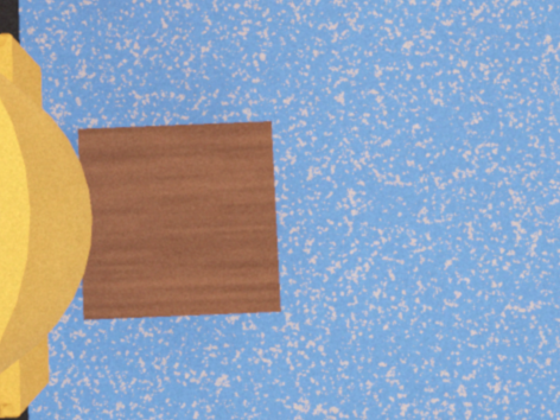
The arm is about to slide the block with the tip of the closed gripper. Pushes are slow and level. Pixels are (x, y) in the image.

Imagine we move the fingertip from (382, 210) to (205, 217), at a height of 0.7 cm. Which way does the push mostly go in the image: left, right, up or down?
left

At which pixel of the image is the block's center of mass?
(179, 220)

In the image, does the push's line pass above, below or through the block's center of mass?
Through it

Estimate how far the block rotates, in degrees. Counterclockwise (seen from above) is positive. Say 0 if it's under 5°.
0
